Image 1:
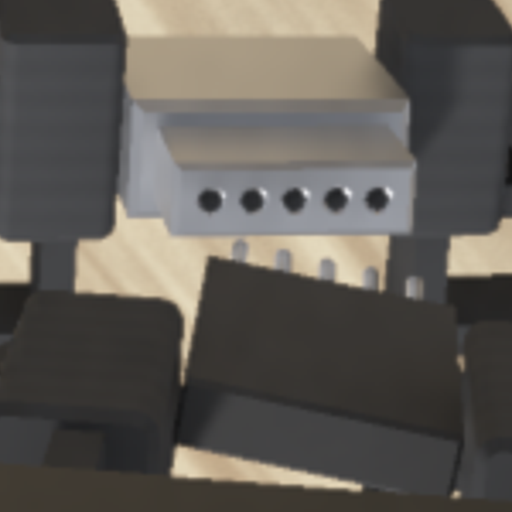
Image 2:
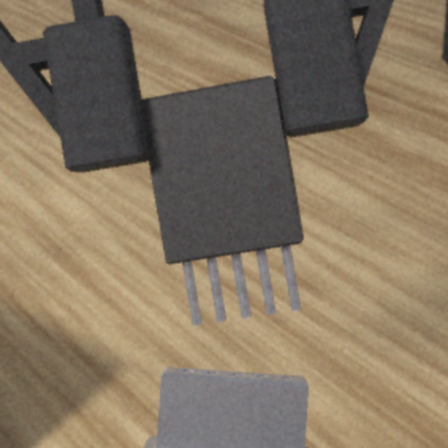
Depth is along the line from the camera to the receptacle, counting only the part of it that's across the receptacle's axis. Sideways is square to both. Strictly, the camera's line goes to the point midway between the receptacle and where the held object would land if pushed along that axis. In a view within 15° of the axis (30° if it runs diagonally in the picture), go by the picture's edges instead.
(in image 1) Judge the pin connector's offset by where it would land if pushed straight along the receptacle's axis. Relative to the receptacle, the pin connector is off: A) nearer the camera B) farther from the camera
B
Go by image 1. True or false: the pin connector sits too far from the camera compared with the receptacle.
True
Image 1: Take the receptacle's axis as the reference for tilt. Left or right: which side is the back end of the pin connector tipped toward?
Left
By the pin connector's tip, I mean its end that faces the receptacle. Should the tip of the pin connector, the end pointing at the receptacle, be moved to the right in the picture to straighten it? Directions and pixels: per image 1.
No
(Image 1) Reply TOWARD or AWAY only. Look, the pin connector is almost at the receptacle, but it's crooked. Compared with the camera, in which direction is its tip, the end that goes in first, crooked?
AWAY
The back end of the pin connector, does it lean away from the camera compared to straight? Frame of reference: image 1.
No
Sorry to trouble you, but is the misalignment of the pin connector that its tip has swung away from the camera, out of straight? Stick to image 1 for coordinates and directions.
Yes
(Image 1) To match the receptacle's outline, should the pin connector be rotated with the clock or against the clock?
against
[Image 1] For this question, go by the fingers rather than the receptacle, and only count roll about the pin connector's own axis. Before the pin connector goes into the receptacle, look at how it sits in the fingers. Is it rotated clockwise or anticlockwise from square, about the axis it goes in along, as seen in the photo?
It's rotated clockwise from square.
